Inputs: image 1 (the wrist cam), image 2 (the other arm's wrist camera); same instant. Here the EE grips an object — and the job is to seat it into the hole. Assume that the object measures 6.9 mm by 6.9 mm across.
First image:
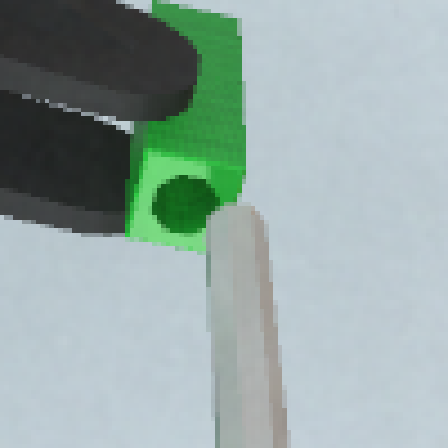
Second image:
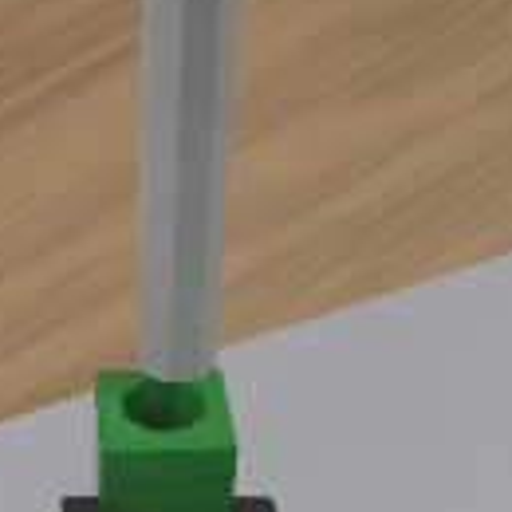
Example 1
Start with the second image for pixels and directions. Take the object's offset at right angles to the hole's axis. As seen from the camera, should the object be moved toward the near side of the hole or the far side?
near

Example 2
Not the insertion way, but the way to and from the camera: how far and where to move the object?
7 mm closer to the camera

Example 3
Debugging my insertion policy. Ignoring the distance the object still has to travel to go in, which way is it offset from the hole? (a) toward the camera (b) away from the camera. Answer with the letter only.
b

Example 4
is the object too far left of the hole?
no

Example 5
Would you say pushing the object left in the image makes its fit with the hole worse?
No

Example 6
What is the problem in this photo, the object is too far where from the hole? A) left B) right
B
